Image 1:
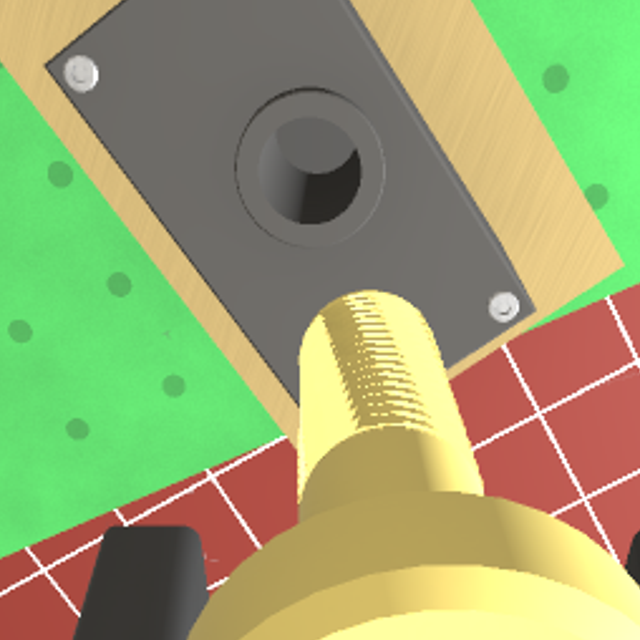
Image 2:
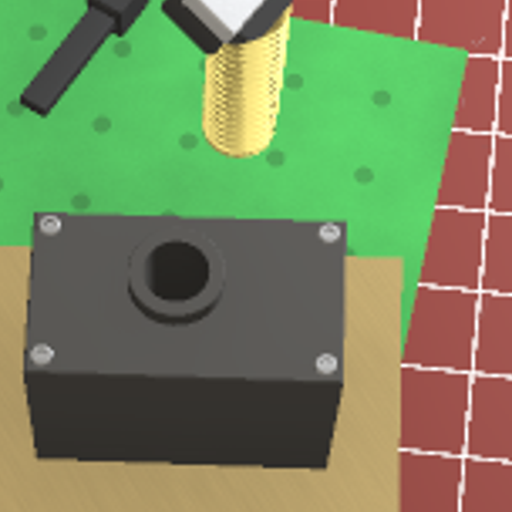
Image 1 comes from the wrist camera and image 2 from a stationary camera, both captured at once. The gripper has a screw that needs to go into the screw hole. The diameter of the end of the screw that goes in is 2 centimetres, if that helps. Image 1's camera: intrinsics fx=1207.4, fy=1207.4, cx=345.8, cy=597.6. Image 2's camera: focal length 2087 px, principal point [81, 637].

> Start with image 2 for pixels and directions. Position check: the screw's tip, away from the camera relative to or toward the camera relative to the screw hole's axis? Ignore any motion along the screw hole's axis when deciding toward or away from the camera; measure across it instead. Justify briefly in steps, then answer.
Tip at [238, 127], screw hole at [176, 271]
Gap along the axis ≈ 82.2 mm
Pushed straight in, it lands at [229, 269]
Its miss has a component of 3.4 px away from the camera
Scale that way ≈ 2.97 px/mm
Offset = 3.4 / 2.97 = 1.1 mm
Final answer: away
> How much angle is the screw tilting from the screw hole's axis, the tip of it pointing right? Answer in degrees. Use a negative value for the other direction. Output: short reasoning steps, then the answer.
Tip at [238, 127]
30 mm back along its center line: [244, 63]
If it were straight, that would be at [242, 65]
The difference has a component of 2.6 px right
At about 3.95 px/mm, that's 2.6 / 3.95 = 0.7 mm
Its rear end leans asin(0.7 / 30) = 1° that way, so its tip points left
Final answer: -1
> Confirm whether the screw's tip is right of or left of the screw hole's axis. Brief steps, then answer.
Tip at [238, 127], screw hole at [176, 271]
Gap along the axis ≈ 82.2 mm
Pushed straight in, it lands at [229, 269]
Its miss has a component of 53.5 px right
Scale that way ≈ 3.28 px/mm
Offset = 53.5 / 3.28 = 16.3 mm
Final answer: right
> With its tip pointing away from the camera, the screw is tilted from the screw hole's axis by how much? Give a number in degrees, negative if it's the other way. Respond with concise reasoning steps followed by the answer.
If it were straight, the screw would be seen about 31° from end-on
It's seen about 32° from end-on
Its rear end leans 32 - 31 = 1° away from the camera, so its tip points toward the camera
Final answer: -1
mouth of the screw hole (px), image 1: [309, 172]
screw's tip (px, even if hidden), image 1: [368, 356]
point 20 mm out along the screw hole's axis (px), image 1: [307, 189]
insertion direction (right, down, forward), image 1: [0.00, -0.47, 0.88]
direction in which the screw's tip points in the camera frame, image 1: [-0.03, -0.48, 0.88]
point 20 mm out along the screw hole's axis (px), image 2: [176, 240]
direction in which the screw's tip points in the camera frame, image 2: [0.02, 0.31, 0.95]
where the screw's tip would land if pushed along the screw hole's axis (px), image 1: [361, 237]
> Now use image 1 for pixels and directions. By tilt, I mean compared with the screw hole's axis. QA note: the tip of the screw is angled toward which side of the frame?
Left
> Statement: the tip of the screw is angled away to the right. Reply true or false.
false
